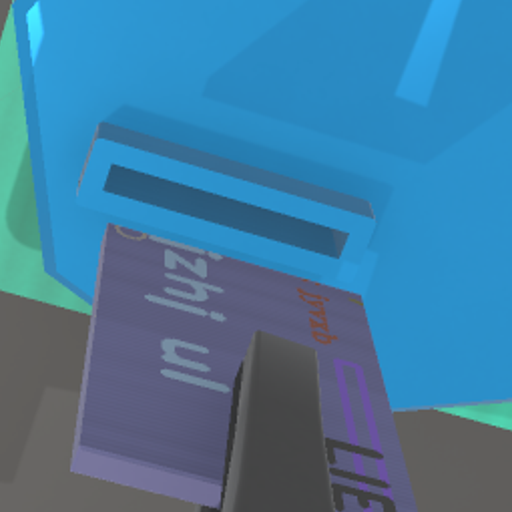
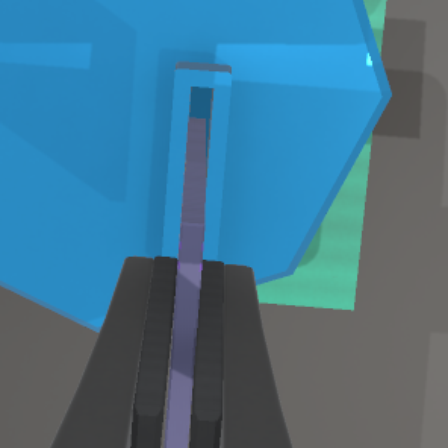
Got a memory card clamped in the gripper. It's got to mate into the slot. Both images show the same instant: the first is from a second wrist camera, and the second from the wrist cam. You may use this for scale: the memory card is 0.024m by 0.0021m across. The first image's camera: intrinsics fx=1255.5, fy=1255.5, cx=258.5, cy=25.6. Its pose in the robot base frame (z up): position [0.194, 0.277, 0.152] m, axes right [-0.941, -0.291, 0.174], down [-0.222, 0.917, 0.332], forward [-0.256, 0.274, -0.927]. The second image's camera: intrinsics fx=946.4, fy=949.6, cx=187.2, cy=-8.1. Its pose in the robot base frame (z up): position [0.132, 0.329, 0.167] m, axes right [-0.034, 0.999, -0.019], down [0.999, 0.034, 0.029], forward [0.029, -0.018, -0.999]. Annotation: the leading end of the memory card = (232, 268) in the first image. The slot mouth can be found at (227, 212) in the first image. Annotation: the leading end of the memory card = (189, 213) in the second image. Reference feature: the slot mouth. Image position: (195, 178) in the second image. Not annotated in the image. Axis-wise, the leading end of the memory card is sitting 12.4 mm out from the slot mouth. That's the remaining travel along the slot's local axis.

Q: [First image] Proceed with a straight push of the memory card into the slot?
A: Yes. It's lined up and straight, so slide it straight in.

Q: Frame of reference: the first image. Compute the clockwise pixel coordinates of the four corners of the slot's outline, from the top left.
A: (111, 163), (349, 233), (339, 259), (102, 190)

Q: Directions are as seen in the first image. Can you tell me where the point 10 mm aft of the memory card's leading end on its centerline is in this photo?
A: (237, 327)

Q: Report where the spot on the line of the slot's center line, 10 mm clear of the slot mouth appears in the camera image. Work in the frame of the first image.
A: (231, 259)

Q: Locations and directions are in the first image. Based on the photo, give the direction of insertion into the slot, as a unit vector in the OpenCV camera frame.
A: [-0.06, -0.30, 0.95]

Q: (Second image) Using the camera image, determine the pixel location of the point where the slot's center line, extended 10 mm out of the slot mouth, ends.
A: (193, 206)

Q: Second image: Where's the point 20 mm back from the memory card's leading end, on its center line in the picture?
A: (186, 290)

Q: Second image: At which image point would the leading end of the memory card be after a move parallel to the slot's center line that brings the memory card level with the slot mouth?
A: (192, 178)

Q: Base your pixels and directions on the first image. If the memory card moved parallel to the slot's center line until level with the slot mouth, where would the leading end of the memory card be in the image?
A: (228, 208)
